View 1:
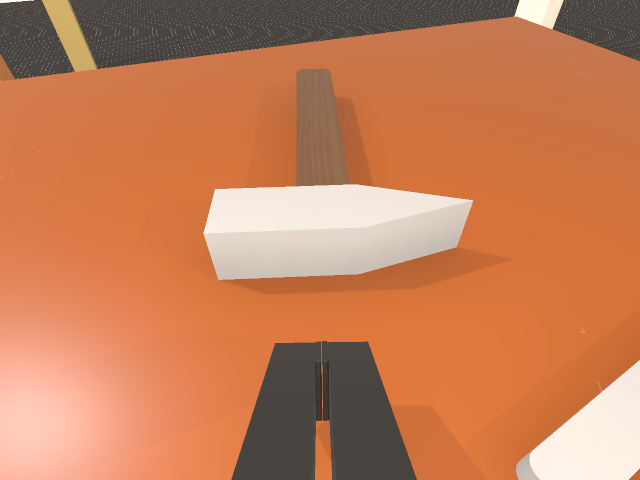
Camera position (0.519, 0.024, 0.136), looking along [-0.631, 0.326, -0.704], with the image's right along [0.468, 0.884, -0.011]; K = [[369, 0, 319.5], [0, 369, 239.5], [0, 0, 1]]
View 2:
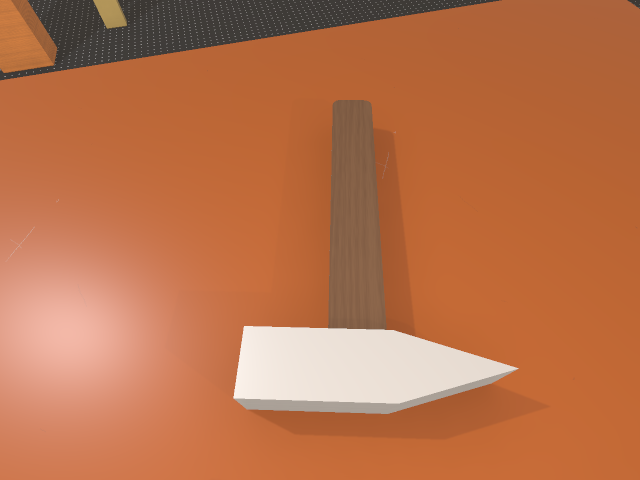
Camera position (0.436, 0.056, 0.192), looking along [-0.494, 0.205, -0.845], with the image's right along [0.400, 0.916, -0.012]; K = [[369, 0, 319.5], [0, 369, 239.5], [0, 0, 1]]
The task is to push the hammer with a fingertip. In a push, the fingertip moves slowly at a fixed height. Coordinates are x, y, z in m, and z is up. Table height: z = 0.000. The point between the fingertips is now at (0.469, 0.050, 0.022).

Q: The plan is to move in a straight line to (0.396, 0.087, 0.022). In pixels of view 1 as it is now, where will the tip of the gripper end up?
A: (318, 207)

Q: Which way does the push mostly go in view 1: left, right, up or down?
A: up

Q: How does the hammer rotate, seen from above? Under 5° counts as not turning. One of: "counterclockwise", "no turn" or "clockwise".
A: no turn
